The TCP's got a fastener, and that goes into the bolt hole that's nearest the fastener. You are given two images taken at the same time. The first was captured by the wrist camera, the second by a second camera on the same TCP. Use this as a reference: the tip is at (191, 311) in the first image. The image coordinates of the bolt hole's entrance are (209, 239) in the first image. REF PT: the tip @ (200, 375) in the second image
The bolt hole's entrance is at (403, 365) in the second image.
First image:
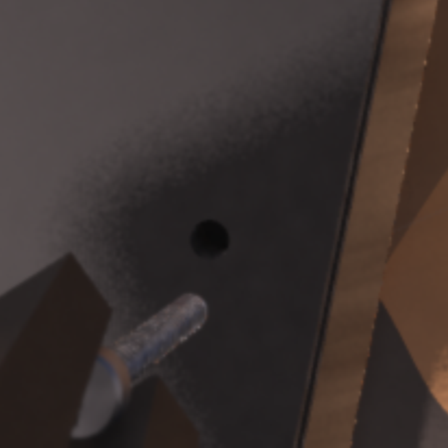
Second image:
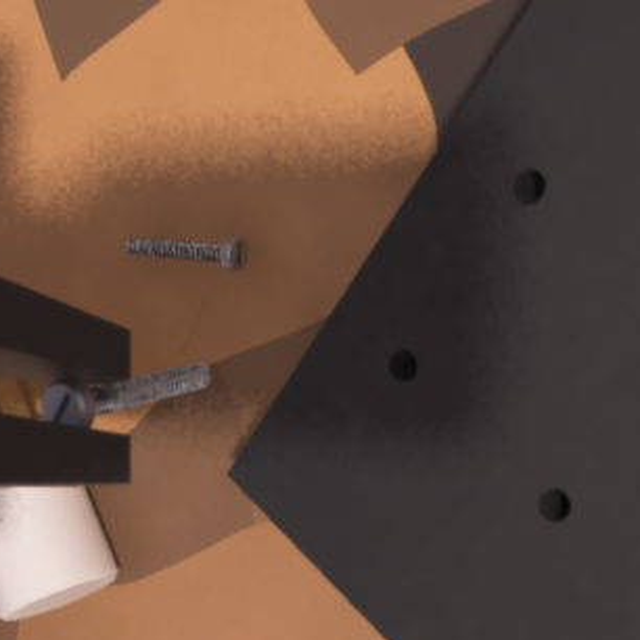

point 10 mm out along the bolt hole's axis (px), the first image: (189, 263)
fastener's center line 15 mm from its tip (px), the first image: (128, 358)
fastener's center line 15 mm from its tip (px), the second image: (119, 395)
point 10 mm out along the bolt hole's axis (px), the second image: (365, 368)
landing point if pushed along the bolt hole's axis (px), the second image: (361, 364)
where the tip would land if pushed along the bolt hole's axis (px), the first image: (262, 213)
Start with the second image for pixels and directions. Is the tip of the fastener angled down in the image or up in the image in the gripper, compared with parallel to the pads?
up
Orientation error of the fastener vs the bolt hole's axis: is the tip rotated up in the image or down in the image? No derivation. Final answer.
up
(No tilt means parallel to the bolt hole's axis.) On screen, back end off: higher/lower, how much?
Lower, 6°
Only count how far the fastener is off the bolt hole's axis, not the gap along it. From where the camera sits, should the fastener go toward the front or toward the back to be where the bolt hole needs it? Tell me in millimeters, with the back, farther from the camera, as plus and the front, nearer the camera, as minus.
-7 mm
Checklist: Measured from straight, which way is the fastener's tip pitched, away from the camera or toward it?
The tip is pitched 2° away from the camera.
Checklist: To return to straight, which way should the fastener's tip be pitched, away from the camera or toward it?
The tip should be pitched 2° toward the camera.
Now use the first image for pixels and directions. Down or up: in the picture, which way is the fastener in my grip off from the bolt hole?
up
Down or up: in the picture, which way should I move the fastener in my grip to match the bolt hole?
down
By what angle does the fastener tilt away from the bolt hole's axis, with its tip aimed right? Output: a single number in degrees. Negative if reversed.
+5
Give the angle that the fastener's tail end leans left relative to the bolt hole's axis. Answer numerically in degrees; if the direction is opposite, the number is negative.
+5
